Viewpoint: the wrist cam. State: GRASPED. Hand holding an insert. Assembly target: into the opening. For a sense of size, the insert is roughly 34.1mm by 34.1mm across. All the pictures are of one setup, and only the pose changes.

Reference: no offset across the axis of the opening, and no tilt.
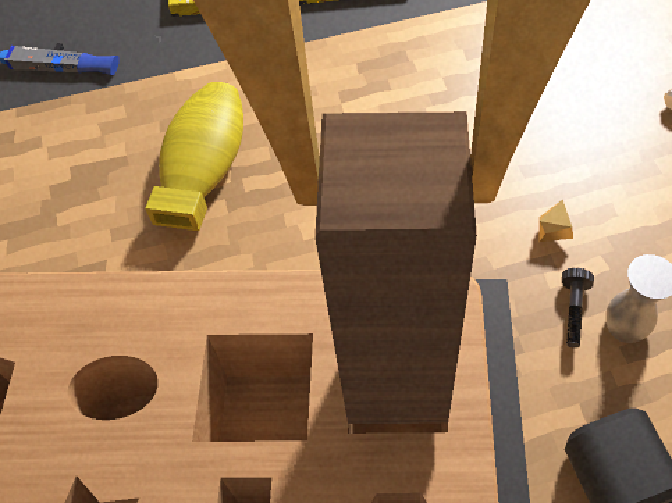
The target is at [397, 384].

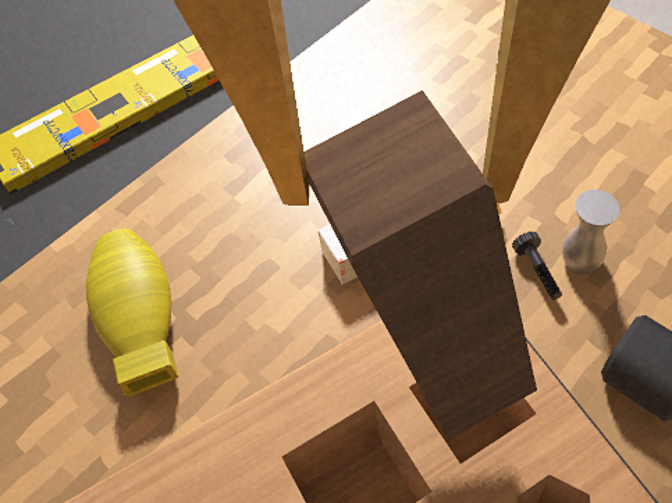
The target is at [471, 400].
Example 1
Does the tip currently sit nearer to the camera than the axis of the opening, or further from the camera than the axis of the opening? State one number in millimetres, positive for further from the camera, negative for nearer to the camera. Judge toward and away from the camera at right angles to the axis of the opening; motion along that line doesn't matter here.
-3
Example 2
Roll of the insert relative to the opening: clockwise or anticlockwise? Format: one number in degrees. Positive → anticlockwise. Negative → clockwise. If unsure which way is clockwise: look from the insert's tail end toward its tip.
-7
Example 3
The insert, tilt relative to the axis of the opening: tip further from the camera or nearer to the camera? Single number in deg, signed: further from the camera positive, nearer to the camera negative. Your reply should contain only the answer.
4
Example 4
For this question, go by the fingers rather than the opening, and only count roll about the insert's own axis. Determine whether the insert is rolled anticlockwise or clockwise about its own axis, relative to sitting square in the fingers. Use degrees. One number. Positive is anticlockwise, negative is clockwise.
25
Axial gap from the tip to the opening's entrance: 30 mm

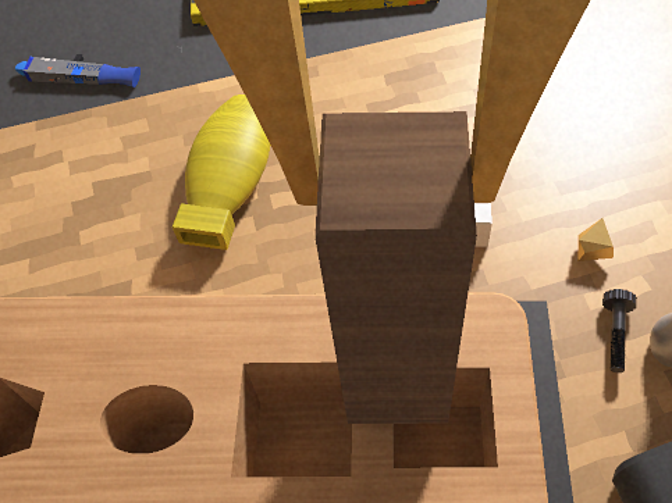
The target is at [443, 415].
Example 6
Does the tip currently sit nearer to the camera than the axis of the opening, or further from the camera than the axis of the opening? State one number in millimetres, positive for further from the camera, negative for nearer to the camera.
12
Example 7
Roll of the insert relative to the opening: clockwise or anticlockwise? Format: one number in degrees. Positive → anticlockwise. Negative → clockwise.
0
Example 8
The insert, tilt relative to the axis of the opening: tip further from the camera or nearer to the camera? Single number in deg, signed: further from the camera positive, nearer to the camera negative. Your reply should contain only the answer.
0
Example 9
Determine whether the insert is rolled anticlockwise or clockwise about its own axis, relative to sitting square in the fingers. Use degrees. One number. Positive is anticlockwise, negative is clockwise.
0
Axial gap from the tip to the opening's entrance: 3 mm

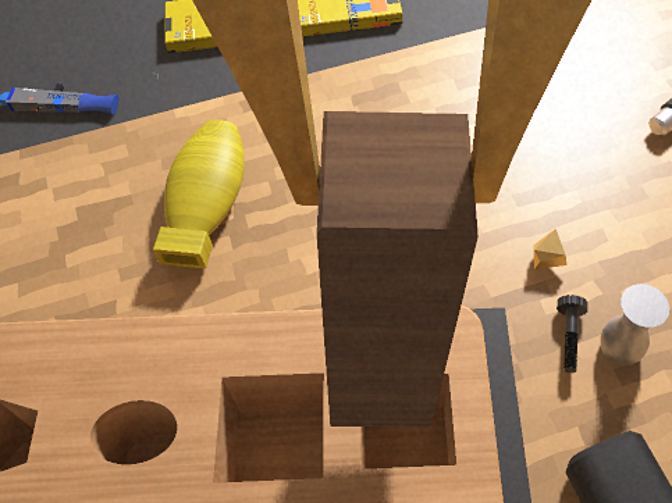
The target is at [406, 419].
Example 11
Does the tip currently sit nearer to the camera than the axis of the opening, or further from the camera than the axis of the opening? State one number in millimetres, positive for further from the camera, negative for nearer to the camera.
5
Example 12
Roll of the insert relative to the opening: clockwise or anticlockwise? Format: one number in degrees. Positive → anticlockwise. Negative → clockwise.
-2
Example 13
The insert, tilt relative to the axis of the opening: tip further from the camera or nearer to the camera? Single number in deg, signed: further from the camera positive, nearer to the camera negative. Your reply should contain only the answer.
-1
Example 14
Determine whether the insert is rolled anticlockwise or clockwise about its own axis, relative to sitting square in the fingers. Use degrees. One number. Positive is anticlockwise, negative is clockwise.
0
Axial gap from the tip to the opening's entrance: 29 mm

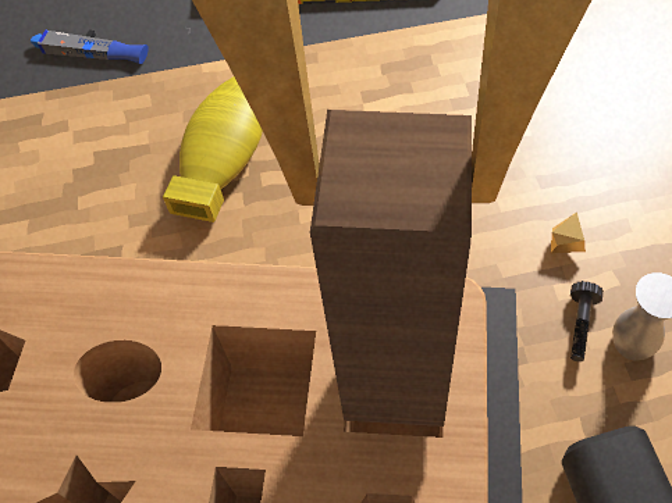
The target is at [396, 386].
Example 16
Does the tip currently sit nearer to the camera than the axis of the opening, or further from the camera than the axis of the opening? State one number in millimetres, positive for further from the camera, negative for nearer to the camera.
0
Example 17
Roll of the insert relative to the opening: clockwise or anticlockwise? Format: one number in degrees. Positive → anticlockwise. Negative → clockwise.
0
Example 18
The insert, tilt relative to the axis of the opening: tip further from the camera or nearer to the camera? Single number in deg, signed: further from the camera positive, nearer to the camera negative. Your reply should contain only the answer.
0
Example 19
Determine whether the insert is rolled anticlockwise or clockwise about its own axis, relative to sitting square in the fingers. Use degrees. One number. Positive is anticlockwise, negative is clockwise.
-4
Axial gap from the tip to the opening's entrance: 10 mm
